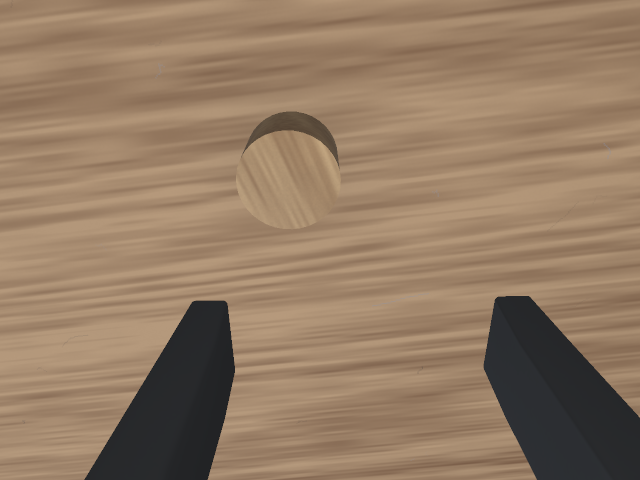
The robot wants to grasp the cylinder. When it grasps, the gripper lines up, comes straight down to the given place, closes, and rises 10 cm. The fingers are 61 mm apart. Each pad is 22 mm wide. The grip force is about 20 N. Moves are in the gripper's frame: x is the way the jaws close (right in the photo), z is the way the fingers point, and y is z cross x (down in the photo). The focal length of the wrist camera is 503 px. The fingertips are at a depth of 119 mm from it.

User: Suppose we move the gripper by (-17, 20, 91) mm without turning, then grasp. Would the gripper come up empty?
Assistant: Yes
